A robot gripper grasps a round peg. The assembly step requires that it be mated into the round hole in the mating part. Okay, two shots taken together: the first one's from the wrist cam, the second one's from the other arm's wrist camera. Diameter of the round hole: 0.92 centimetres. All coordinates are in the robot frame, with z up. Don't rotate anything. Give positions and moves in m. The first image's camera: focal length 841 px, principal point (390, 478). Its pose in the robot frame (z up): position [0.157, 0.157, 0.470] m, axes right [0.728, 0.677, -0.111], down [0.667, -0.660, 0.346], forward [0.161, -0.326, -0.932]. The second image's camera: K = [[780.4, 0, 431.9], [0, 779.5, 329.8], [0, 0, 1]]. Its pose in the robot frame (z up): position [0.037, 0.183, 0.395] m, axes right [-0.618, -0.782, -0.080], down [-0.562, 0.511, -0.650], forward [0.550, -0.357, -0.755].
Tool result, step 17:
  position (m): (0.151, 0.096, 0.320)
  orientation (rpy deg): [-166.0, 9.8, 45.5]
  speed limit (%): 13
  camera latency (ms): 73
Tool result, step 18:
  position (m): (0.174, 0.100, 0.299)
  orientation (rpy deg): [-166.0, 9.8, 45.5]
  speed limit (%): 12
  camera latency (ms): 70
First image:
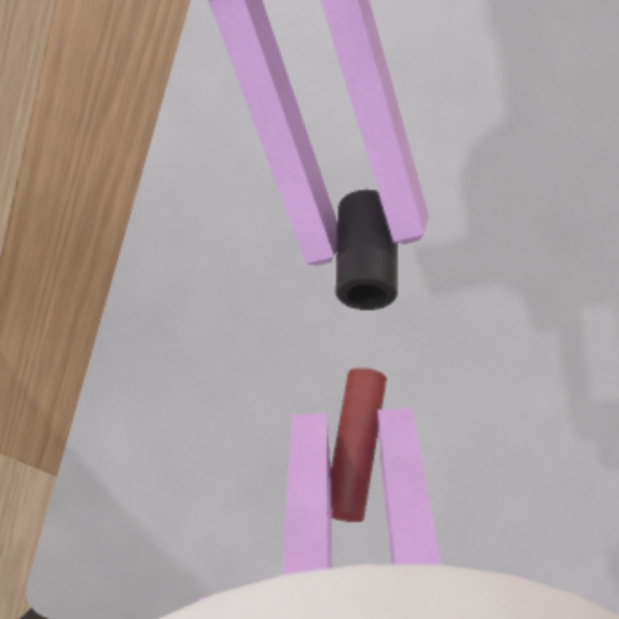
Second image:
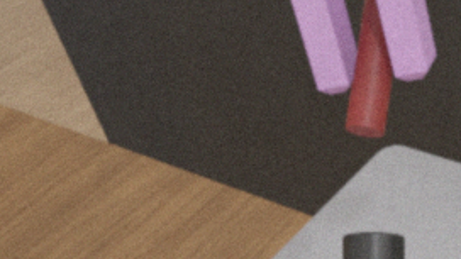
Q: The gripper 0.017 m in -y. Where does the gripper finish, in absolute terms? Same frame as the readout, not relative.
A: (0.174, 0.083, 0.299)

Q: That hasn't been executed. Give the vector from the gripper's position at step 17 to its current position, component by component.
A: (0.023, 0.004, -0.021)
